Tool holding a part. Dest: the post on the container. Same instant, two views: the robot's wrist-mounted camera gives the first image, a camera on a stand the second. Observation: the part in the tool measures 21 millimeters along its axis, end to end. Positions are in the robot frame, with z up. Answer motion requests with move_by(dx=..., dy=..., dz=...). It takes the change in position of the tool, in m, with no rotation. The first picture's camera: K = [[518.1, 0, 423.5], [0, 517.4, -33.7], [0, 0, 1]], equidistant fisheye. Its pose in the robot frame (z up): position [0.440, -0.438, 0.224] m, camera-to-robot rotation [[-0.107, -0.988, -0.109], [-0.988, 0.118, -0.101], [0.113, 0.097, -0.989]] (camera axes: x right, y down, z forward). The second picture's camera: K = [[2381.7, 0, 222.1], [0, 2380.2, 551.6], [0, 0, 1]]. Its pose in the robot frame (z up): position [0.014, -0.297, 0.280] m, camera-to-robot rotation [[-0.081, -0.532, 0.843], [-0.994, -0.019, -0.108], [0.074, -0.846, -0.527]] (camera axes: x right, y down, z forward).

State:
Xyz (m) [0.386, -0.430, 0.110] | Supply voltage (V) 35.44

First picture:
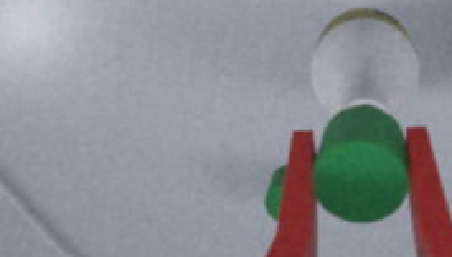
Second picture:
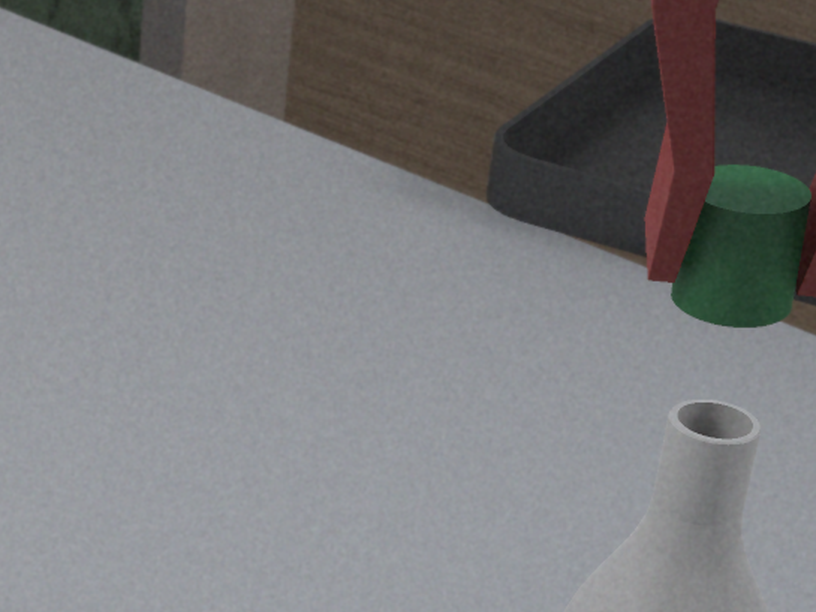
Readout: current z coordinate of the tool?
0.110 m

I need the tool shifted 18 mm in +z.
move_by(dx=0.000, dy=0.000, dz=0.018)

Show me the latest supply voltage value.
35.44 V
